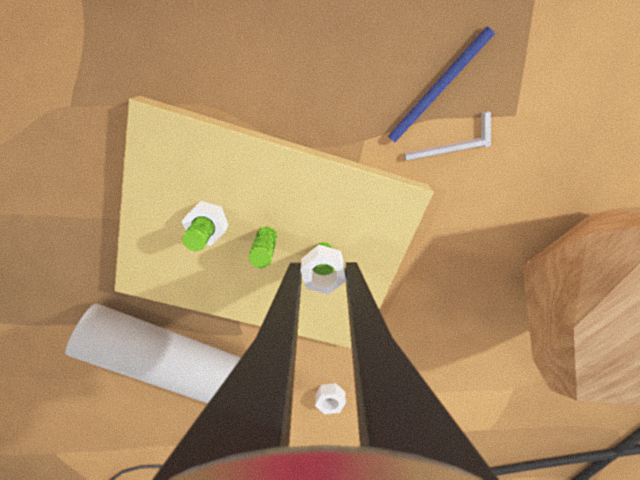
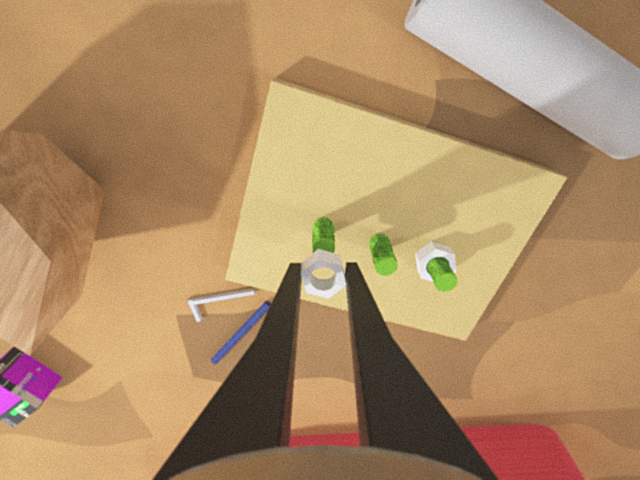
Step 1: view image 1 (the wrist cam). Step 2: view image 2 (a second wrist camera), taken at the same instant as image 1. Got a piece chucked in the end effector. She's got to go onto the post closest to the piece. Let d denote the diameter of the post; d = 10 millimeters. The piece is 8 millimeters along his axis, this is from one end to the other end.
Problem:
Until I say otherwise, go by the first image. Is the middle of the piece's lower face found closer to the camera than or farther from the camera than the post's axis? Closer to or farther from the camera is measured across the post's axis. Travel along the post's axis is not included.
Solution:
closer
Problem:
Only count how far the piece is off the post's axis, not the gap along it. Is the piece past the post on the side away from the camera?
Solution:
No
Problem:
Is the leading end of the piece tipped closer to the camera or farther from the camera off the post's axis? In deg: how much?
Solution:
0 deg
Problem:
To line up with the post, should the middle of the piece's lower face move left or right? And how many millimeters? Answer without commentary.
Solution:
0 mm
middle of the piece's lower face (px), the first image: (323, 264)
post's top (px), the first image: (323, 275)
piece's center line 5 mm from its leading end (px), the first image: (323, 270)
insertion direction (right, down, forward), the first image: [0.01, -0.45, 0.89]
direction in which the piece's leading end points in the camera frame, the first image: [0.01, -0.45, 0.89]
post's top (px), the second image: (323, 249)
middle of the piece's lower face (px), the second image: (323, 268)
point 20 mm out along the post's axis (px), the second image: (323, 275)
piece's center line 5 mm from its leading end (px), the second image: (323, 274)
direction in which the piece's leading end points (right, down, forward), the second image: [0.00, -0.45, 0.89]
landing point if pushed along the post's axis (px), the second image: (323, 264)
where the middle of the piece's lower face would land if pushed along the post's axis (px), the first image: (323, 260)
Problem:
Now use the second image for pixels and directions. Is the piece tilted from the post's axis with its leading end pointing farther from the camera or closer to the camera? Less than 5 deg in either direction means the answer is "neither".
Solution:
neither
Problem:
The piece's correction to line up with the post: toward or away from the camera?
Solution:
Toward
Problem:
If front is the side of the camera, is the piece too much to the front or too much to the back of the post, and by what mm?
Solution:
Too much to the back, 7 mm.
